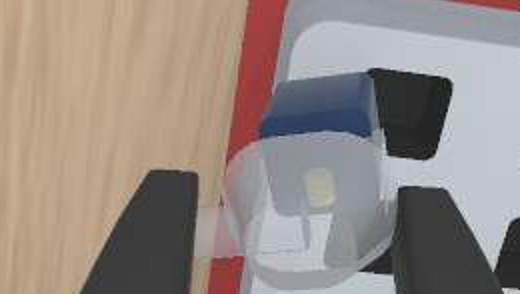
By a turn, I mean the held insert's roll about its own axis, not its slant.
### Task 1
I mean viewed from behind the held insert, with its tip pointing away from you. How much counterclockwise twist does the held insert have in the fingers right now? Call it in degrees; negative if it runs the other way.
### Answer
15
